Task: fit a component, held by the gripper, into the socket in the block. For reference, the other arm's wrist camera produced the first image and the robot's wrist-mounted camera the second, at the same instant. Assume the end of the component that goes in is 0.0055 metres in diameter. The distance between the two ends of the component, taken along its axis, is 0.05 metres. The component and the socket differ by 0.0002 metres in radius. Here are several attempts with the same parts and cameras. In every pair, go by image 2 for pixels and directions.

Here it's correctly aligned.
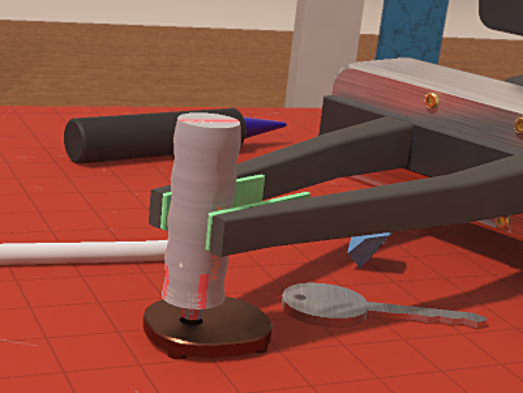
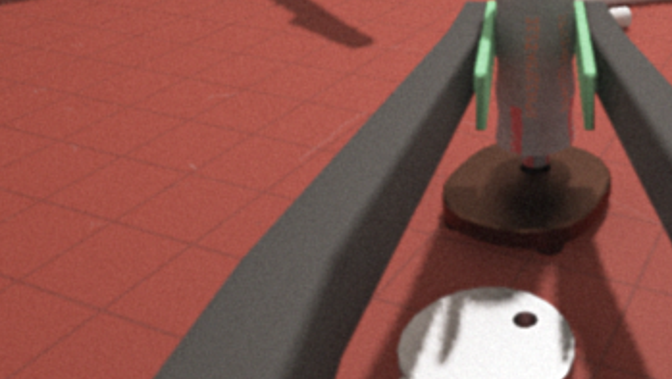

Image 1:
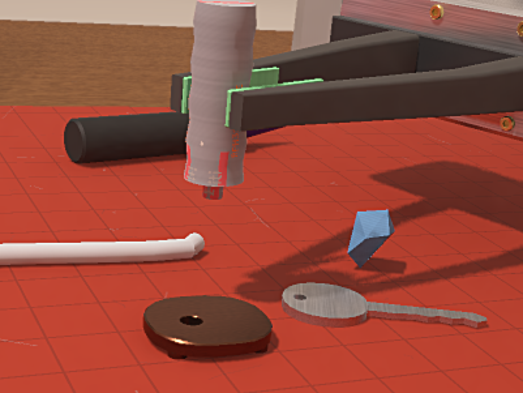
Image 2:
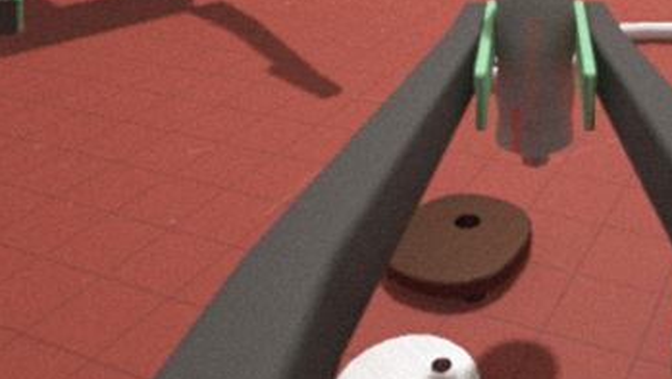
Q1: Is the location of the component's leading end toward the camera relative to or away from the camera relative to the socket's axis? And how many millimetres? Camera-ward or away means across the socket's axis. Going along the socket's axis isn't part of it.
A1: Toward, 20 mm
